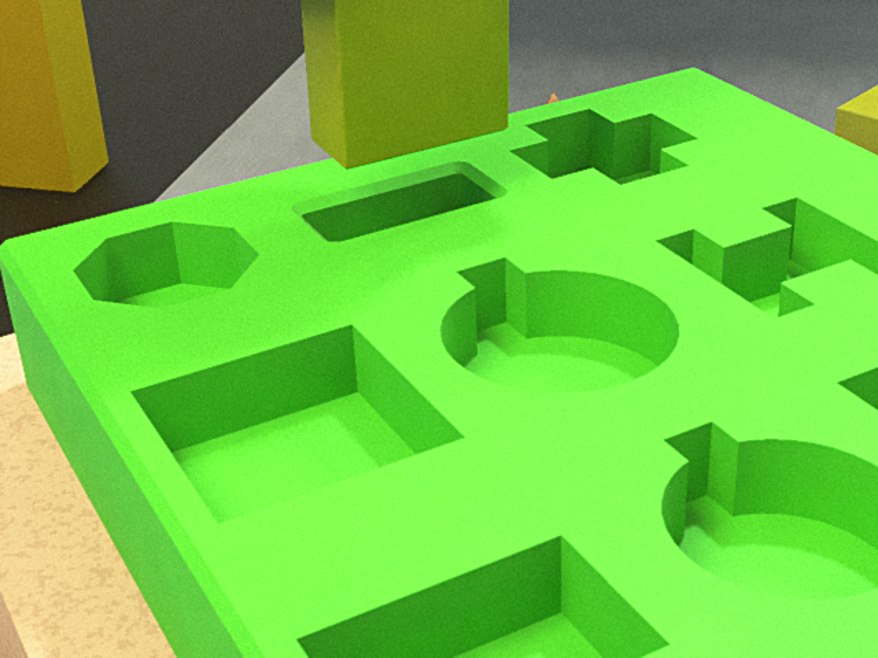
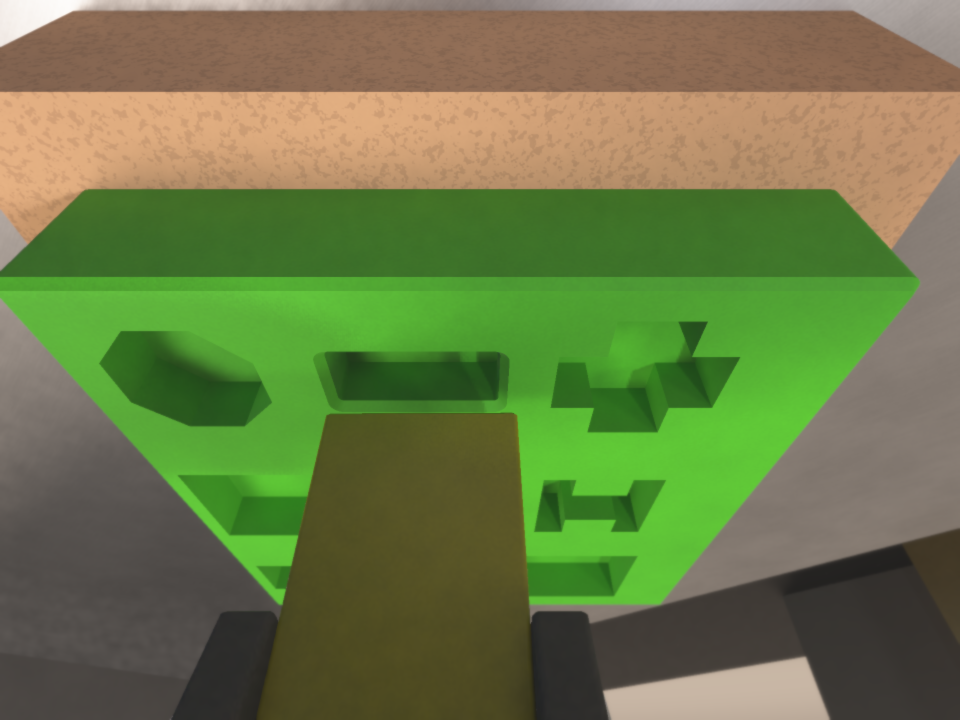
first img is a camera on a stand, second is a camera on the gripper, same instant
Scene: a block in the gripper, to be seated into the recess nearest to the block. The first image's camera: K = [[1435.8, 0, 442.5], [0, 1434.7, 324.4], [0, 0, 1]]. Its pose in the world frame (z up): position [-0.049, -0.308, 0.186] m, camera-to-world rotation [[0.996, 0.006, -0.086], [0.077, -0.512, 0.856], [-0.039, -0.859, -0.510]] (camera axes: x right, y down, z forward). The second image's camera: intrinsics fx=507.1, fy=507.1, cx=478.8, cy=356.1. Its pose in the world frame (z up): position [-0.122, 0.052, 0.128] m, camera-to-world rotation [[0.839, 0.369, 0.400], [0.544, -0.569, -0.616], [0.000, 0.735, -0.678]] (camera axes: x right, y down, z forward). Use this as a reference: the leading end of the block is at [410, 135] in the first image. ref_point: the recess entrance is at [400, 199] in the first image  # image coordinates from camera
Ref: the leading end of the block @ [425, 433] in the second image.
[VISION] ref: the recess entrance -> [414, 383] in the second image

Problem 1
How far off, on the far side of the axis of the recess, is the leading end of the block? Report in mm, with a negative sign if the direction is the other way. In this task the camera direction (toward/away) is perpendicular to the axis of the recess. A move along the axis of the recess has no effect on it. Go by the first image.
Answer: +2

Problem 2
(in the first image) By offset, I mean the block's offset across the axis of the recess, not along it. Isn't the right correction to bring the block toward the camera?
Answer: Yes

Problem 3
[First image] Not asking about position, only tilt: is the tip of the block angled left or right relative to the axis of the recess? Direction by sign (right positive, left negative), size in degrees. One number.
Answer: -1

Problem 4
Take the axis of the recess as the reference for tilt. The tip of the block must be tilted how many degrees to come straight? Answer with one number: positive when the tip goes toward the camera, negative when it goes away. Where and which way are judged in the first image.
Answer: +2°

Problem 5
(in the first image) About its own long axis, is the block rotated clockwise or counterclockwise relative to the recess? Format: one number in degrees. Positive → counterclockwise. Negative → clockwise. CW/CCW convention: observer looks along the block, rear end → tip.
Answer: 0

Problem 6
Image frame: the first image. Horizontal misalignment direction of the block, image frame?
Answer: right

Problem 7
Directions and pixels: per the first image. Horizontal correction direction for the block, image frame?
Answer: left
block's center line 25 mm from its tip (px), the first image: [406, 21]
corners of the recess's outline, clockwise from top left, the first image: [298, 206], [460, 164], [500, 192], [333, 238]
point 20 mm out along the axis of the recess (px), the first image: [394, 112]
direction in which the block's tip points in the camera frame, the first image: [0.02, 0.85, 0.53]
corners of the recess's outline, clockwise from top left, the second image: [321, 357], [500, 357], [498, 407], [337, 407]
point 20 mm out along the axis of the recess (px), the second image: [406, 458]
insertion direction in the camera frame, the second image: [0.00, -0.73, 0.68]
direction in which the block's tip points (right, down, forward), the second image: [0.00, -0.76, 0.65]
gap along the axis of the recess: 14 mm
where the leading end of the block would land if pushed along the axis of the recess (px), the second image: [429, 383]
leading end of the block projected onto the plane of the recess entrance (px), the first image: [413, 195]

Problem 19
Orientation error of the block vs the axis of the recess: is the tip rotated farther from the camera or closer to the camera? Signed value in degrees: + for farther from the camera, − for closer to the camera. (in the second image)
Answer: -2

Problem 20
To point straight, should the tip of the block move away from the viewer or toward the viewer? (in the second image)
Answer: away

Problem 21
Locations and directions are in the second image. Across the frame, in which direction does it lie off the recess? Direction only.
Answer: right

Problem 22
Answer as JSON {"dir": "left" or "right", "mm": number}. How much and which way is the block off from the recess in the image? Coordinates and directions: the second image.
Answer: {"dir": "right", "mm": 3}
